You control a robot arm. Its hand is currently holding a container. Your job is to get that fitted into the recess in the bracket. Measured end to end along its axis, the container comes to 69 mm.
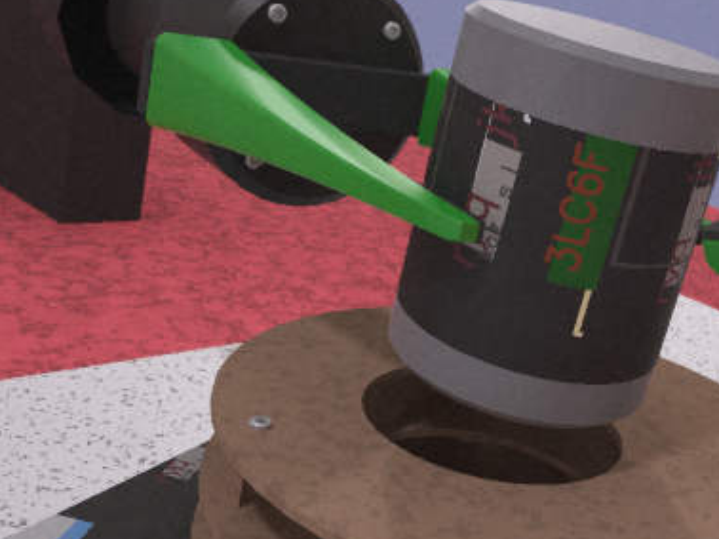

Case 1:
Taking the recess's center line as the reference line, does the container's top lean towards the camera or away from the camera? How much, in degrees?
towards, 3 deg

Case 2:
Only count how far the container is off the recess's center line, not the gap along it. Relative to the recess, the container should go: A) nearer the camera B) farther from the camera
B

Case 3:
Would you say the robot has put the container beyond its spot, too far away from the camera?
No

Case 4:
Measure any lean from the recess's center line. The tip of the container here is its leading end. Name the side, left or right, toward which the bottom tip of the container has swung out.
left
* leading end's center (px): (515, 363)
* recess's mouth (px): (493, 417)
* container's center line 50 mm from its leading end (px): (581, 132)
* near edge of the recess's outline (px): (479, 477)
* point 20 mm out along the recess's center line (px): (512, 328)
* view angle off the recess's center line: 66 deg
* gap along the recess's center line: 13.4 mm
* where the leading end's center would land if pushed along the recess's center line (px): (502, 423)
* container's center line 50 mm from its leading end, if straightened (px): (566, 126)
